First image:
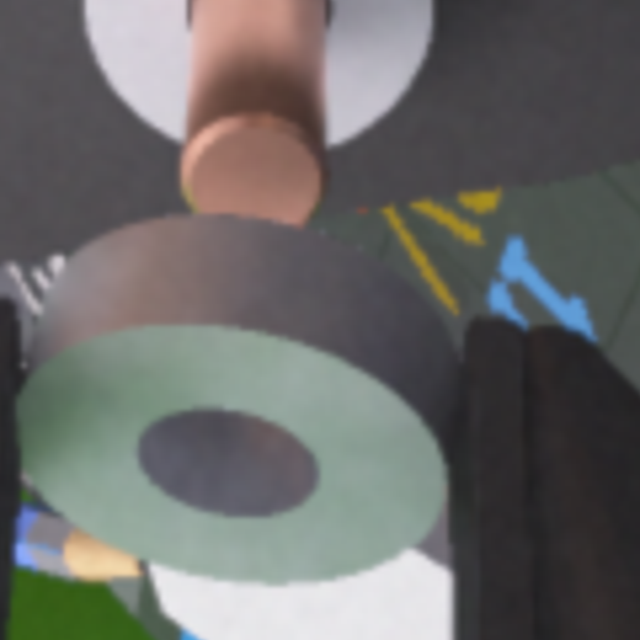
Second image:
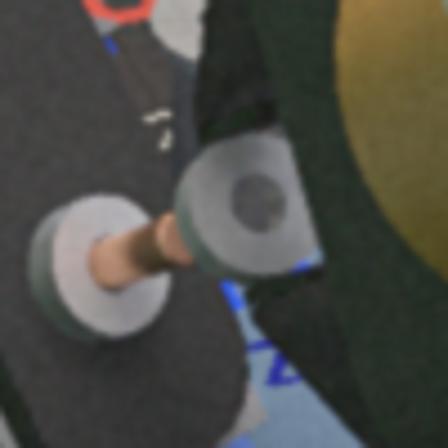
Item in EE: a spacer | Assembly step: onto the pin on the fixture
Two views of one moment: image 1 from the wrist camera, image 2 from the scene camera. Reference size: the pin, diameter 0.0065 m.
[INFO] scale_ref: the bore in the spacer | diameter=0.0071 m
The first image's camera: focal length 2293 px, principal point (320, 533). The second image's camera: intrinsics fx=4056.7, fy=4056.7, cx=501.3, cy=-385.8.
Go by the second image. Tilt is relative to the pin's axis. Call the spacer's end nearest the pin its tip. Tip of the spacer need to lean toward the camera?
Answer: Yes

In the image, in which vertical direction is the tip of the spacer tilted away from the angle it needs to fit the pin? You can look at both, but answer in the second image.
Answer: Down

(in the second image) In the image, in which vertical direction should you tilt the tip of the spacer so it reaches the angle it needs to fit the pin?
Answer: Up

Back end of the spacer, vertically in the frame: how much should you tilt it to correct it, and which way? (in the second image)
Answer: 8°, down
